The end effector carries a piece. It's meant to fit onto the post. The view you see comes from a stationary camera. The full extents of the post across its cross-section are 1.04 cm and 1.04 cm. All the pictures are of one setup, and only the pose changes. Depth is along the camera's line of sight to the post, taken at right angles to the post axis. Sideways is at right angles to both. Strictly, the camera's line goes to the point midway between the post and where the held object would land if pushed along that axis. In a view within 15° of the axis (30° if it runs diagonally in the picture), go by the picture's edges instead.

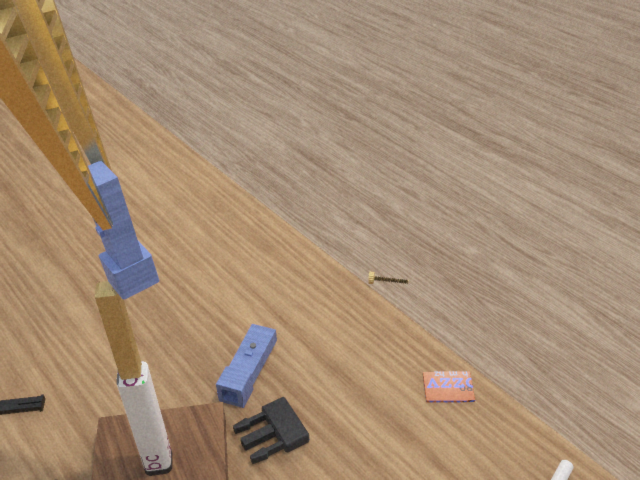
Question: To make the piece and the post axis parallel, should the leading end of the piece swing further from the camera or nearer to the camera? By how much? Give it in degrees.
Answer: Further, 4°
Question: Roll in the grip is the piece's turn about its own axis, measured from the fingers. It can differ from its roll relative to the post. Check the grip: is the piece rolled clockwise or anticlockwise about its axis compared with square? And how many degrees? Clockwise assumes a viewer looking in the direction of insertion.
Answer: Anticlockwise, 29°
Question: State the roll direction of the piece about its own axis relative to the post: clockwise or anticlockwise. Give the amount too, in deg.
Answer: Anticlockwise, 29°
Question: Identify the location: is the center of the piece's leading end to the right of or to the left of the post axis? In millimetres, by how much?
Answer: Right, 12.6 mm

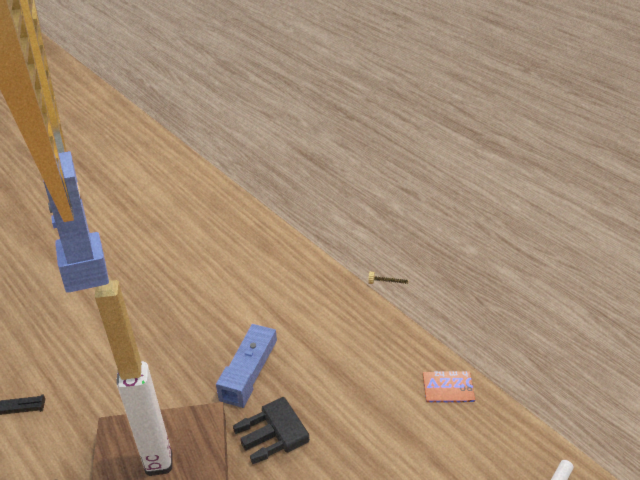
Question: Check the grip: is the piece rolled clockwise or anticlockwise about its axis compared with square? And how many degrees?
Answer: Anticlockwise, 4°
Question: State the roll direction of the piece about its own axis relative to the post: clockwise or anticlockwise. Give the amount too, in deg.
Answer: Anticlockwise, 12°
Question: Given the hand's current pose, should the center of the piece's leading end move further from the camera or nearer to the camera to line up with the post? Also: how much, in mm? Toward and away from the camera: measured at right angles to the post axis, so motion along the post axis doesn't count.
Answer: Further, 2.6 mm
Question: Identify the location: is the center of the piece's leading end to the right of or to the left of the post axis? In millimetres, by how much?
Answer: Left, 6.9 mm

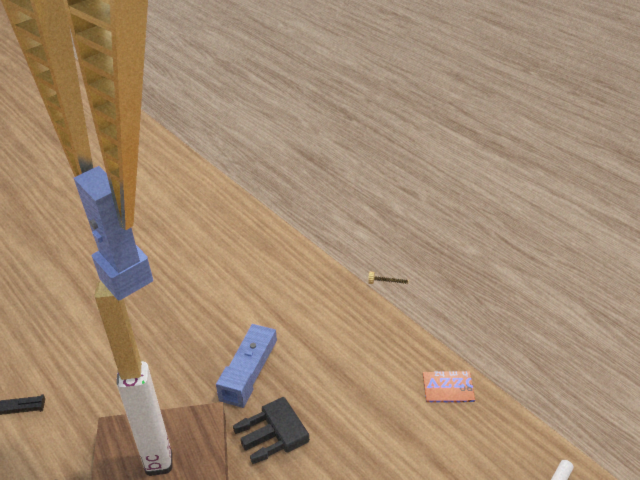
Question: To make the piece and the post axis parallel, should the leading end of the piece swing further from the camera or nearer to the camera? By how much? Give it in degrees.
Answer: Nearer, 5°
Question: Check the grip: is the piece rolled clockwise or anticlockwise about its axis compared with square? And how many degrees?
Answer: Clockwise, 9°
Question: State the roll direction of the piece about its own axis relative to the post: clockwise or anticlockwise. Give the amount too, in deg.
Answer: Anticlockwise, 33°
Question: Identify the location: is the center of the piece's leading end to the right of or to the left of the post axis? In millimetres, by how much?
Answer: Right, 9.6 mm

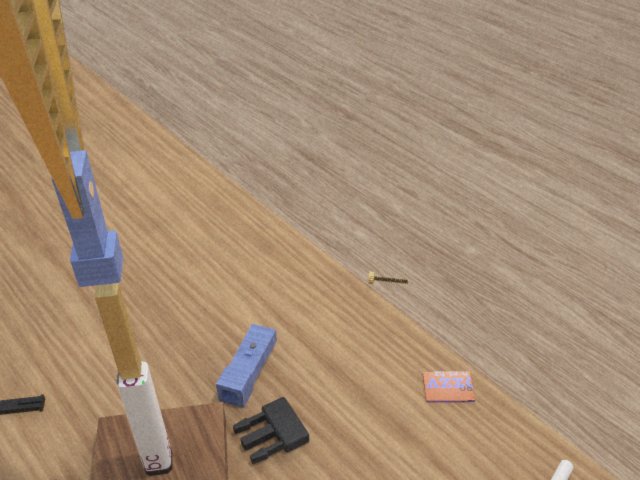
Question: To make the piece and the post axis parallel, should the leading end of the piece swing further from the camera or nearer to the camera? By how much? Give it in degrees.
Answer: 0°
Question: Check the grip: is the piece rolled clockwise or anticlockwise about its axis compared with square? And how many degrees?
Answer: 0°
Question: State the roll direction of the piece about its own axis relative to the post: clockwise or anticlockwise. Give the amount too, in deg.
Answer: 0°
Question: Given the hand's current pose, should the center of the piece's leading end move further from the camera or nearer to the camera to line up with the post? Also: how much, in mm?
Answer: 0.0 mm
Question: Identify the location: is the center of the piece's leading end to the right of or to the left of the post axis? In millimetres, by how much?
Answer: 0.0 mm

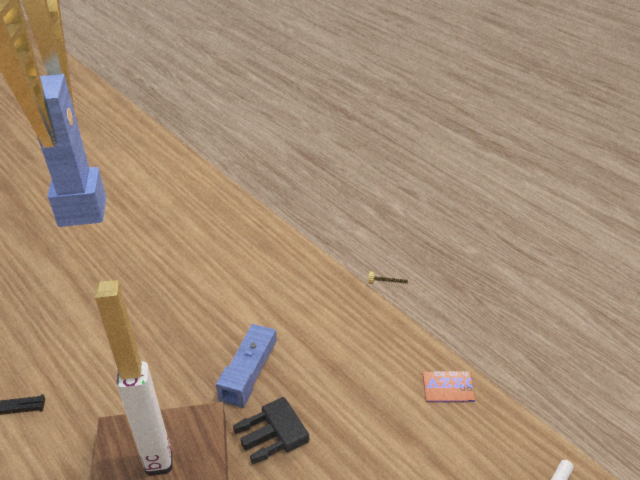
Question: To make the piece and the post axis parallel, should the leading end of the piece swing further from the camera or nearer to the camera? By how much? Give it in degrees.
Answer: 0°
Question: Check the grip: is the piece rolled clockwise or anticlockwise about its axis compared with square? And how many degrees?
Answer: Anticlockwise, 10°
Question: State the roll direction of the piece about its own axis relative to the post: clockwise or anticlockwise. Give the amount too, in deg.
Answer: 0°
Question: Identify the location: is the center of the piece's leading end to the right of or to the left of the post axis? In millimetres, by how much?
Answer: Left, 0.3 mm

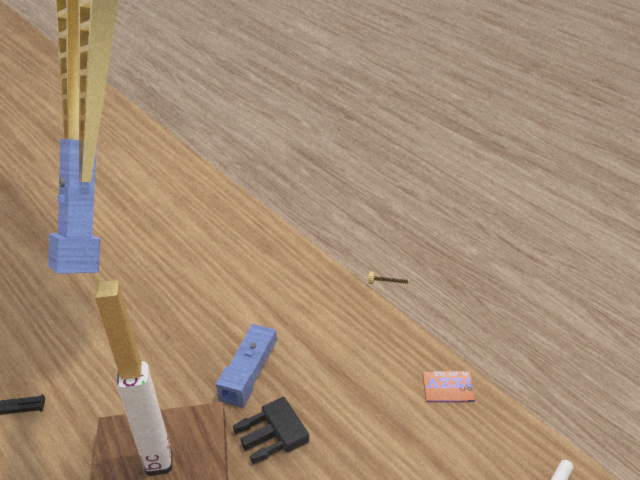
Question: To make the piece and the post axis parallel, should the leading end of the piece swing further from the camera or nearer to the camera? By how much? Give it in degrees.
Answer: Further, 29°
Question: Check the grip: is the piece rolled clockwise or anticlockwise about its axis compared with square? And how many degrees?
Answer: 0°
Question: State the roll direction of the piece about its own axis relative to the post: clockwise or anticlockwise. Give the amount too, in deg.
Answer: Anticlockwise, 24°
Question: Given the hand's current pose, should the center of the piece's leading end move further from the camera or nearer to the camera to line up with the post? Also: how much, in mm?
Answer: Nearer, 7.6 mm
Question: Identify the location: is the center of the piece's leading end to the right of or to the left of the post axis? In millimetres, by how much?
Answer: Left, 11.4 mm

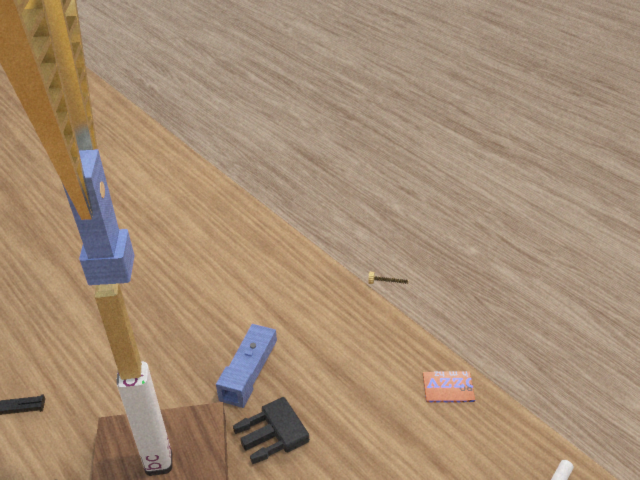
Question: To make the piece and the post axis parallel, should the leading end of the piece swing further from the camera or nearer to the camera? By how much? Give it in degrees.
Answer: Nearer, 2°
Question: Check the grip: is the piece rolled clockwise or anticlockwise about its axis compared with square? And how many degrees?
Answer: 0°
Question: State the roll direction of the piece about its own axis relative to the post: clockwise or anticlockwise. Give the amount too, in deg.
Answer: Clockwise, 4°
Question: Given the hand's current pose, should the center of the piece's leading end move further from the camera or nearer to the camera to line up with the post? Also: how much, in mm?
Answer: Further, 4.3 mm
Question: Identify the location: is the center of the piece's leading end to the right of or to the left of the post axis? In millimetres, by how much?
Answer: Right, 4.5 mm

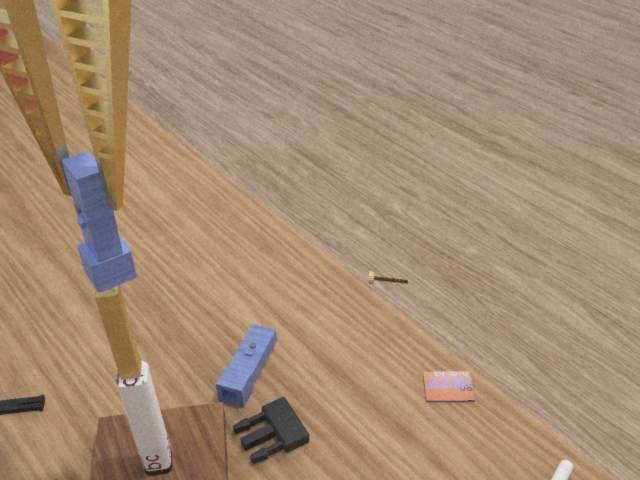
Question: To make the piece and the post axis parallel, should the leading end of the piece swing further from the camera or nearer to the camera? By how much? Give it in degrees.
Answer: Further, 2°
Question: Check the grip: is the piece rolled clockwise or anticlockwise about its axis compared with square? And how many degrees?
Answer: Clockwise, 29°
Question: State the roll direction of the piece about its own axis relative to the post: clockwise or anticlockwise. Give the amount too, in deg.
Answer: Anticlockwise, 27°
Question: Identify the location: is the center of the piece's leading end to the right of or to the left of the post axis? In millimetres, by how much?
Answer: Right, 3.5 mm
